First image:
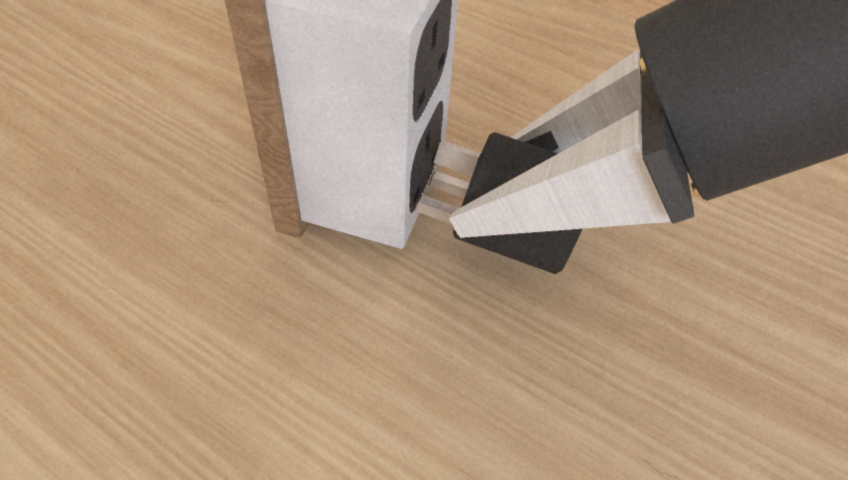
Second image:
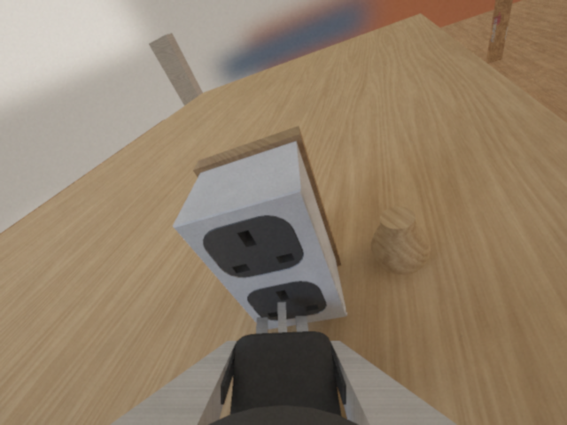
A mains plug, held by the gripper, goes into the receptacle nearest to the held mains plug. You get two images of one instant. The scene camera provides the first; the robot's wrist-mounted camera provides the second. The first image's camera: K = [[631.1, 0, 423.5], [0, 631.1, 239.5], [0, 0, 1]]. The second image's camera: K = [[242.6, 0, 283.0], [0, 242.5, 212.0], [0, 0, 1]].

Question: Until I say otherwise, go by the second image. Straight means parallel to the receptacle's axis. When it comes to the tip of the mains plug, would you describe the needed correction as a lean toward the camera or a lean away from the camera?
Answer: Away
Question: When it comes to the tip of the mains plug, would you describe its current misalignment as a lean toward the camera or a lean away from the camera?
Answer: Toward
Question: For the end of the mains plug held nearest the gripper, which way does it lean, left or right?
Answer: right
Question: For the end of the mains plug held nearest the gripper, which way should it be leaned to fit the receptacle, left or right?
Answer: left
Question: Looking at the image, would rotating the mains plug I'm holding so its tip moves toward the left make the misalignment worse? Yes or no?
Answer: Yes
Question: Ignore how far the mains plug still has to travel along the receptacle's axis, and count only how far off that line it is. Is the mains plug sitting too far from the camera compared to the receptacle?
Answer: Yes
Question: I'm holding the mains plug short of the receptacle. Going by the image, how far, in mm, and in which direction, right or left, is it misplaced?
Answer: 3.2 mm, left
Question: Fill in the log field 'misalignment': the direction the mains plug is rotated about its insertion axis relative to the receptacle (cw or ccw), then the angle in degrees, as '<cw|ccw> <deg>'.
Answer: cw 19
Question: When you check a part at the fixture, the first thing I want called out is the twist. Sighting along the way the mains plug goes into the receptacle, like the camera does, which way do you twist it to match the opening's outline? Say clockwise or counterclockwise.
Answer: counterclockwise
